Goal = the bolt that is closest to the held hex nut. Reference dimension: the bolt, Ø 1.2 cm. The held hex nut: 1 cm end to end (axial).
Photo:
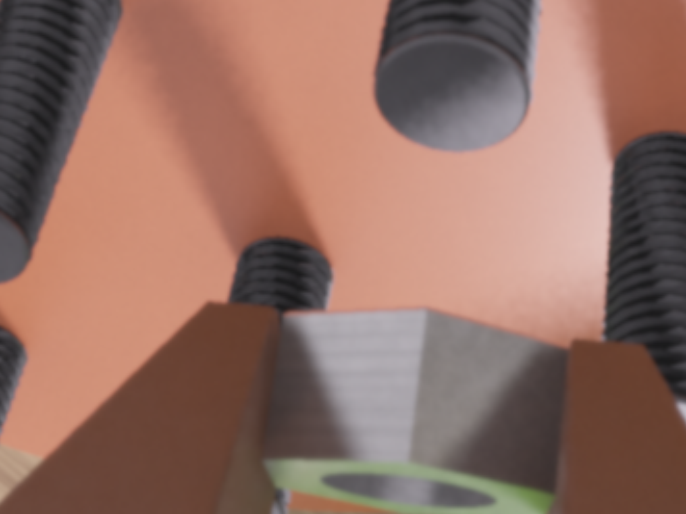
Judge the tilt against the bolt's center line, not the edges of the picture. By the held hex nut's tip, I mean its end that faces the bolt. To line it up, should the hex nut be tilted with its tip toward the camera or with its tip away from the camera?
Tilt it 24° with its tip away from the camera.
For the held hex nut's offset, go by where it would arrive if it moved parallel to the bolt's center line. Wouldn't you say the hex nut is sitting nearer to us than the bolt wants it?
No
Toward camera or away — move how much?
9 mm toward the camera.
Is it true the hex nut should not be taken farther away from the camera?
Yes
